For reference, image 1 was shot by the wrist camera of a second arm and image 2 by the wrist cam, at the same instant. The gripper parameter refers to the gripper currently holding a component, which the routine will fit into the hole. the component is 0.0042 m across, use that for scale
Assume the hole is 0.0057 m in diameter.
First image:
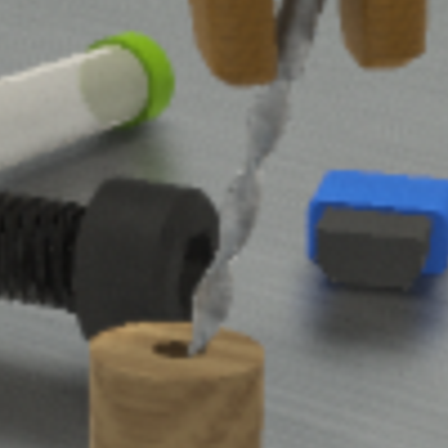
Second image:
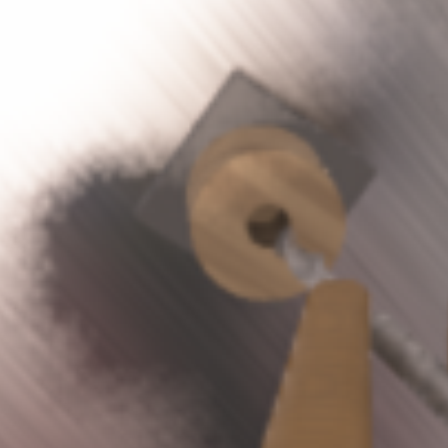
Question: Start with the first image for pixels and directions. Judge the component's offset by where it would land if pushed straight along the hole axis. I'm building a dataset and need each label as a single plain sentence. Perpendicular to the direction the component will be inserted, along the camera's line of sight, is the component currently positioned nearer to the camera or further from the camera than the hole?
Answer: It is positioned nearer to the camera.

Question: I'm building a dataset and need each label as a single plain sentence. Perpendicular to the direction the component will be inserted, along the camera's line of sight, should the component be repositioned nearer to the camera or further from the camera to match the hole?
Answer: It should be repositioned further from the camera.

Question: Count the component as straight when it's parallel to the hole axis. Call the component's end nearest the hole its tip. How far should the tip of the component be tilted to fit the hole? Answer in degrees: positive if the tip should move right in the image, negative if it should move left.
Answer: +15°

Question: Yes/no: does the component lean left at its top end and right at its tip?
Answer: no
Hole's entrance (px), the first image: (177, 349)
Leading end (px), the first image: (196, 351)
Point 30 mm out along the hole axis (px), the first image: (180, 68)
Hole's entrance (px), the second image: (269, 226)
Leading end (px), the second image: (283, 241)
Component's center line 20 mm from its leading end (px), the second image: (341, 296)
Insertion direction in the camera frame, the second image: [-0.19, -0.22, 0.96]
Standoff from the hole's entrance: 0.4 mm
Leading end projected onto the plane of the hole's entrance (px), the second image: (283, 240)
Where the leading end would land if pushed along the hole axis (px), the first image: (196, 354)
